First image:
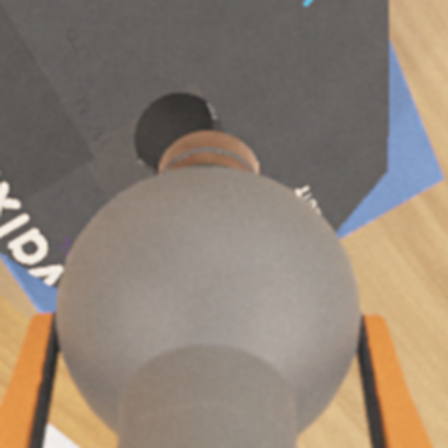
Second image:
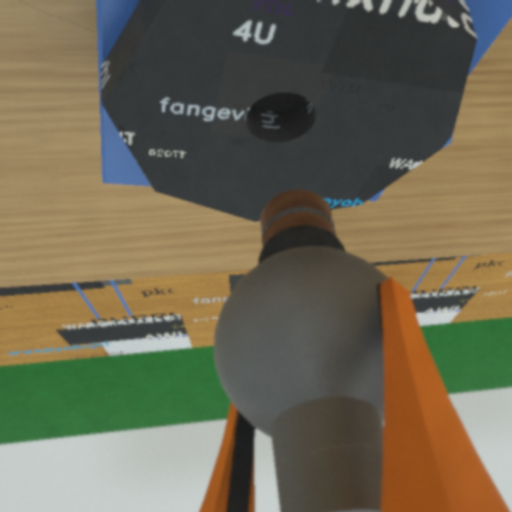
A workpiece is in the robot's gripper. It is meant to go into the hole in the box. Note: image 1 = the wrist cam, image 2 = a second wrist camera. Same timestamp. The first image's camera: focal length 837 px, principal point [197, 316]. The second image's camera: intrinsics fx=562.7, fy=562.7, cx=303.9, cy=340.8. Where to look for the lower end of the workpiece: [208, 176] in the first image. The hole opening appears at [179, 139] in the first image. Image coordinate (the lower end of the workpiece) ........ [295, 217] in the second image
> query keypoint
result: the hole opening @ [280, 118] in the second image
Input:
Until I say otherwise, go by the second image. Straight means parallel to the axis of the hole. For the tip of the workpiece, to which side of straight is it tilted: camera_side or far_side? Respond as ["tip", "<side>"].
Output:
["tip", "far_side"]
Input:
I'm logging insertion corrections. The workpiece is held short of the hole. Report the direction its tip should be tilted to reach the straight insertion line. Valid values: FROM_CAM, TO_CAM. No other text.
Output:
TO_CAM
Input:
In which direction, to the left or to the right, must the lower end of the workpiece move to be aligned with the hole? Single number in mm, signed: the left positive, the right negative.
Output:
0
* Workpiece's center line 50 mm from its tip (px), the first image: [207, 394]
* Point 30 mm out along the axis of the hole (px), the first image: [214, 180]
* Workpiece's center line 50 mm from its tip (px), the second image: [324, 412]
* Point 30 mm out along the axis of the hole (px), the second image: [296, 229]
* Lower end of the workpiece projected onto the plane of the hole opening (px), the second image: [281, 118]
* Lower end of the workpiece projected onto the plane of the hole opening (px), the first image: [178, 139]
